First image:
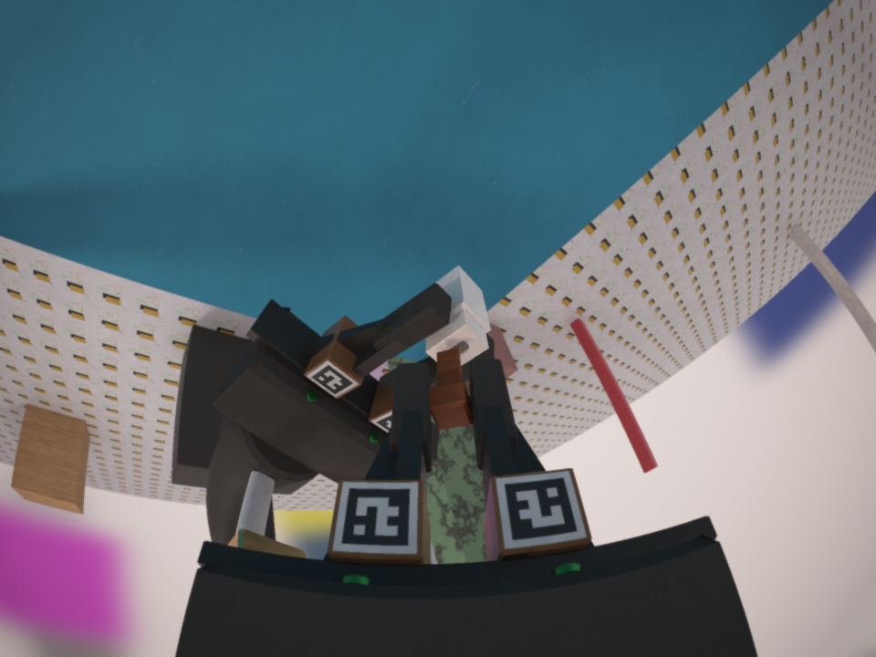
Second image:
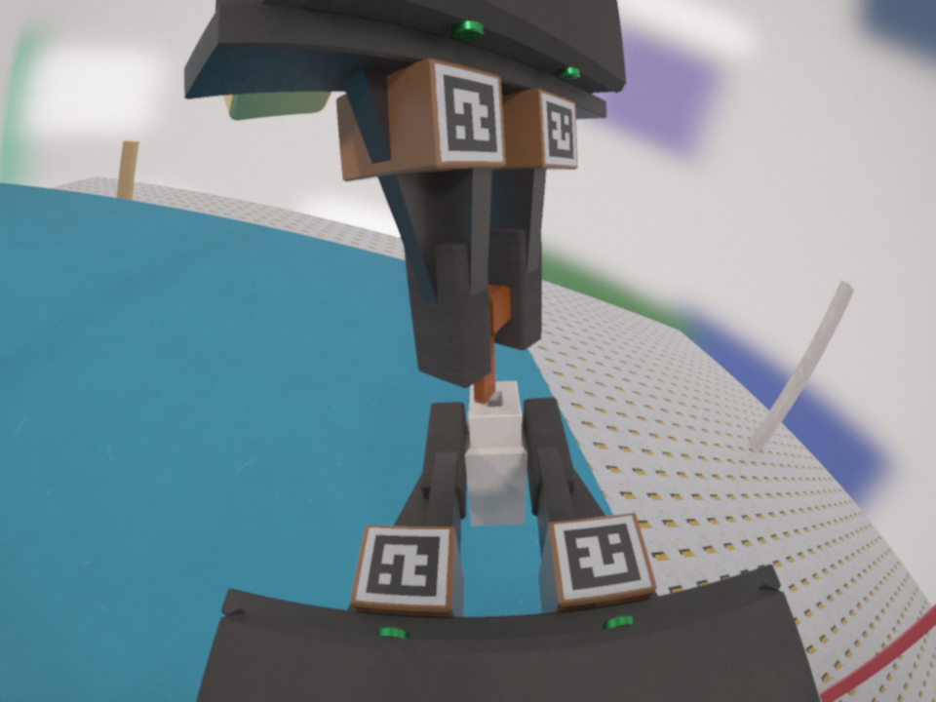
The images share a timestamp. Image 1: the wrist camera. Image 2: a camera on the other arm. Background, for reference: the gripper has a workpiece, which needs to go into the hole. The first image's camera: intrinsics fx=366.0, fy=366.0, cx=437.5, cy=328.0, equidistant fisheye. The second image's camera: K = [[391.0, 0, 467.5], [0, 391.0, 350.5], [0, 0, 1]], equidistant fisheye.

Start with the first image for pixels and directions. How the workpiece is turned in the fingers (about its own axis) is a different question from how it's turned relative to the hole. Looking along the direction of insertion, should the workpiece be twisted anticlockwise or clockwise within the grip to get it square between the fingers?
clockwise

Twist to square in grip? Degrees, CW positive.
+14°

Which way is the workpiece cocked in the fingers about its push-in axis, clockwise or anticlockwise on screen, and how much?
anticlockwise, 14°

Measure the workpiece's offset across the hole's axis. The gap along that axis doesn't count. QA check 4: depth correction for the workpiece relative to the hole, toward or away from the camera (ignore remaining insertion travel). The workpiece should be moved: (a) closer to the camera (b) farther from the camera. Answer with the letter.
b

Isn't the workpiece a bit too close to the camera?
Yes

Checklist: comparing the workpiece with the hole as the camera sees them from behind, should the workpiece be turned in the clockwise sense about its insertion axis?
No

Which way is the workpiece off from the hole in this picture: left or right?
left
